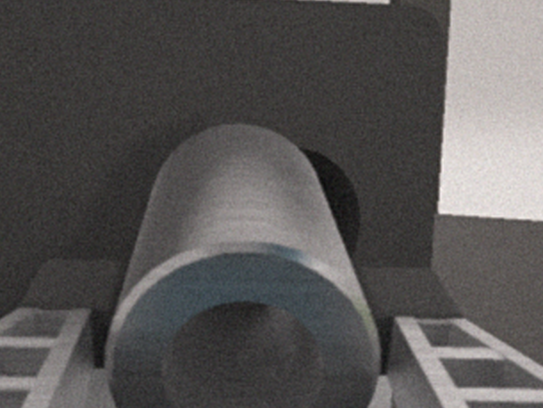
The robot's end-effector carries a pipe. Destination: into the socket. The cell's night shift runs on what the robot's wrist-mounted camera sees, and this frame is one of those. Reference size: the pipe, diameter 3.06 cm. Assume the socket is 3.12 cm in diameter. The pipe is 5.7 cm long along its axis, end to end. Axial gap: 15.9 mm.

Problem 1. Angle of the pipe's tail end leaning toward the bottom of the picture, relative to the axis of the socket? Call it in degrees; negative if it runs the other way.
17.3
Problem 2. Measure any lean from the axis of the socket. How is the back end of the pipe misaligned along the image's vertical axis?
Tilted down
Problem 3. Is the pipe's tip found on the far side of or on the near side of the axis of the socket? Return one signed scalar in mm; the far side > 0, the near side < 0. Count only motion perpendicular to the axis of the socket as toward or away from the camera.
-17.8
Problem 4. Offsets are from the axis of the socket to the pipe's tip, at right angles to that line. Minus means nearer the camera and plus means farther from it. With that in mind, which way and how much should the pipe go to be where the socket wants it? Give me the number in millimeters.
+17.8 mm
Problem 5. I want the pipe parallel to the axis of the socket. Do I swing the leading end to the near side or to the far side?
near side
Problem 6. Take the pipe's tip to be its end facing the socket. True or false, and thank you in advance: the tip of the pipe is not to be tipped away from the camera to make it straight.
True
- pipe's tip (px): [236, 211]
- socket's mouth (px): [292, 225]
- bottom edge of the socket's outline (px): [273, 299]
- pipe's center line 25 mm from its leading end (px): [238, 264]
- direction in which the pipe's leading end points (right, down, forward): [0.00, -0.46, 0.89]
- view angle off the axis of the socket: 23.0 degrees
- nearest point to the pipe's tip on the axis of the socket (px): [324, 233]
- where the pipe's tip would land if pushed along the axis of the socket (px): [211, 205]
